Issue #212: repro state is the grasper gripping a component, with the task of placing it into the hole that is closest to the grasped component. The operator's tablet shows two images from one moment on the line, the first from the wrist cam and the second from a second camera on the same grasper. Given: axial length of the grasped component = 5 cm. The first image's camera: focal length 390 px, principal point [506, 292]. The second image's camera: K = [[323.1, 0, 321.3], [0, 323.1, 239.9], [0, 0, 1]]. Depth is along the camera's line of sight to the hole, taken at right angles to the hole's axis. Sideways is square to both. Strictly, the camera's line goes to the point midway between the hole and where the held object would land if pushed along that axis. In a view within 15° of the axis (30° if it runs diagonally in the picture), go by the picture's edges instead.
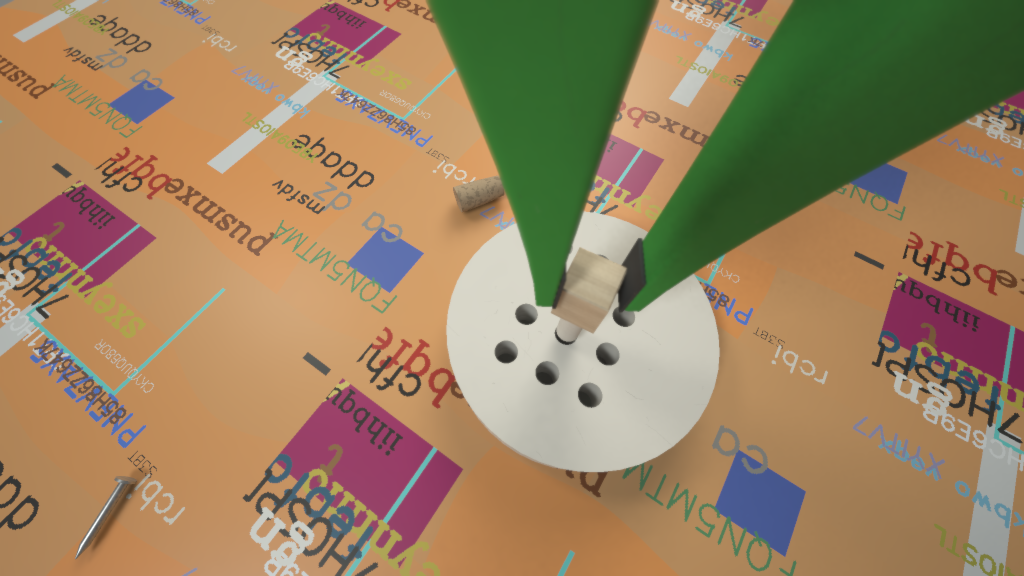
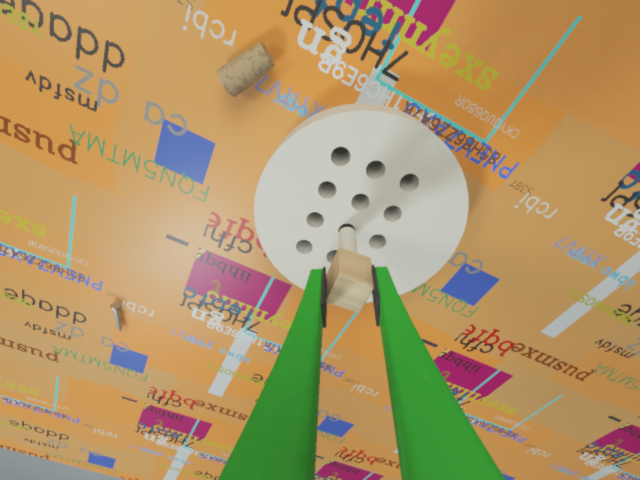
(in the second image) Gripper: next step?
It's lined up and straight, so guide it straight in.
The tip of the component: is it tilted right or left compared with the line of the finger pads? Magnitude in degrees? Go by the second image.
0°
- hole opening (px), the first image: [566, 333]
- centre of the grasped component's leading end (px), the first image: [567, 330]
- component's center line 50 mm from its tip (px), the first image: [593, 278]
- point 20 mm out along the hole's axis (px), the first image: [574, 317]
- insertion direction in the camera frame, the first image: [-0.01, 0.40, 0.92]
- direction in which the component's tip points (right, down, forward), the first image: [-0.01, 0.40, 0.92]
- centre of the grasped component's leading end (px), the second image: [347, 234]
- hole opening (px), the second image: [346, 231]
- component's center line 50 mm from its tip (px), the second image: [349, 294]
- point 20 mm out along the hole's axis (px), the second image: [347, 250]
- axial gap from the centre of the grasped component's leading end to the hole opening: 4 mm
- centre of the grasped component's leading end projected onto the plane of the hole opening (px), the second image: [346, 230]
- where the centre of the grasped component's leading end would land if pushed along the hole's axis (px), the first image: [566, 333]
